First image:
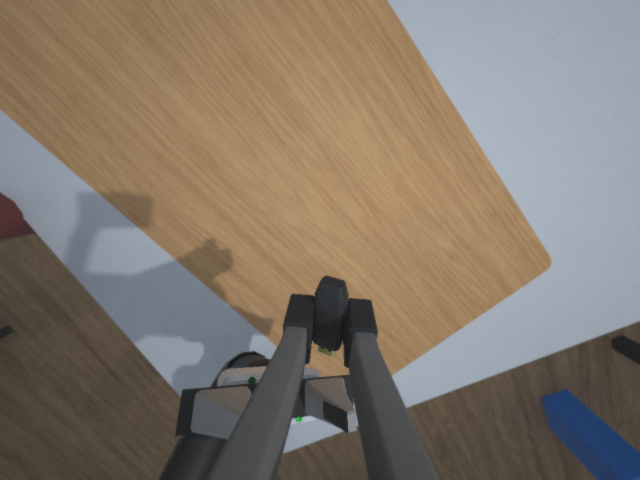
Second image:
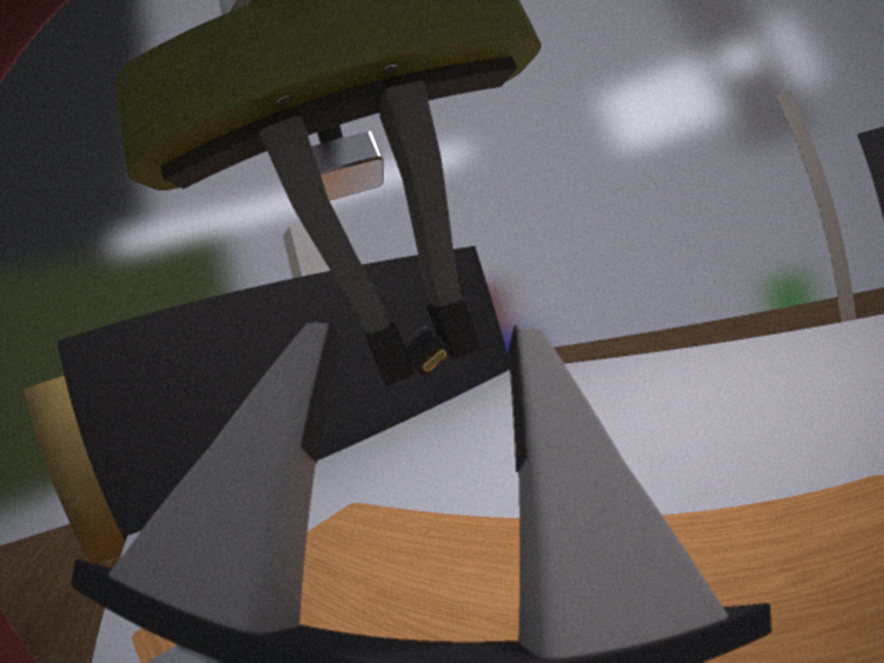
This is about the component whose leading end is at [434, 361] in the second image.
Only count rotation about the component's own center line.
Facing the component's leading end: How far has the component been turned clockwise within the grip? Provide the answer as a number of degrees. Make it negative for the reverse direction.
-21

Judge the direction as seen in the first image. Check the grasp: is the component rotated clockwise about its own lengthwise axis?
Yes

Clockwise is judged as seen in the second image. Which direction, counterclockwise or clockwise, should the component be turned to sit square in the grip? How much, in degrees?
Clockwise, 21°

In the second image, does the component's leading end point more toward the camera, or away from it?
Toward
